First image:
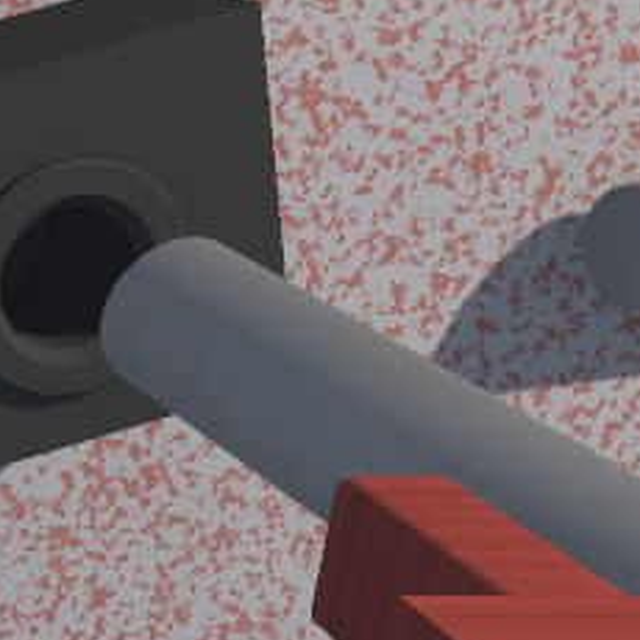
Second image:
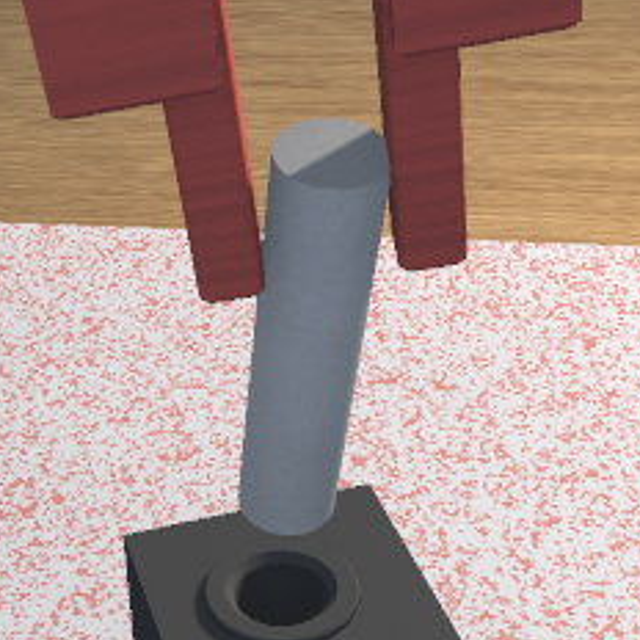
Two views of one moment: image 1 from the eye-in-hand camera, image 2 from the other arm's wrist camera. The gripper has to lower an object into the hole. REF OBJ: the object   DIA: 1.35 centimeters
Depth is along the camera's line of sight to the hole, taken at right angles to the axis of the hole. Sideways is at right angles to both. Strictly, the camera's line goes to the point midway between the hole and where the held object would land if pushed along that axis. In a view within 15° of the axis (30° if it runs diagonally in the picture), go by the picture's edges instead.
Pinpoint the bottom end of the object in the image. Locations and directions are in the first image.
[173, 312]

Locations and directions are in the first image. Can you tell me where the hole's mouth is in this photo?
[75, 281]

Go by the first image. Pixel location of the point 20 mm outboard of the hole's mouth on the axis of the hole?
[189, 334]

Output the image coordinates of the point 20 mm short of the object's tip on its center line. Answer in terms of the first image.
[325, 409]

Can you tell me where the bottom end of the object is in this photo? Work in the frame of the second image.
[286, 499]

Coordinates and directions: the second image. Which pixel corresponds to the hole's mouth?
[281, 587]

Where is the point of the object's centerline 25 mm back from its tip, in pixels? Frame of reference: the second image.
[304, 364]

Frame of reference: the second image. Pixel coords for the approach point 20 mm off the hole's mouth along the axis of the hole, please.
[280, 479]

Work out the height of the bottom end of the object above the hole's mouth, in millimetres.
15.9 mm

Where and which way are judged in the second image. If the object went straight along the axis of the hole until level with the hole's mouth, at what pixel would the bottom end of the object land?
[286, 583]

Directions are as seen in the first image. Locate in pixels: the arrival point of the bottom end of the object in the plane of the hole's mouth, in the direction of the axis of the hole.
[84, 272]

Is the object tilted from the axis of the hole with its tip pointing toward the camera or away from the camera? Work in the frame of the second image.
away

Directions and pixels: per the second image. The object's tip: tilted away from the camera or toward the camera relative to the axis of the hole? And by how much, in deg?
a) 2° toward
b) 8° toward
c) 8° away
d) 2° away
c

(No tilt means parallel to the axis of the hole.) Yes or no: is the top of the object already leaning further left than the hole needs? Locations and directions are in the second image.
no

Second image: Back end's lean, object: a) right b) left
a

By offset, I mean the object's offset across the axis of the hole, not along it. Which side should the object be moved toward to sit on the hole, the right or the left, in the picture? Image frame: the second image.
left

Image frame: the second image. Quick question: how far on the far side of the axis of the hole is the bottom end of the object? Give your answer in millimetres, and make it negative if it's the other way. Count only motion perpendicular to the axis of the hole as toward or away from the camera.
0.9

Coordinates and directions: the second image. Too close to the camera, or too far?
Too far.

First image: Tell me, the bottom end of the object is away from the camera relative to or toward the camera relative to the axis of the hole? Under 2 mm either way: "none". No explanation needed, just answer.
none
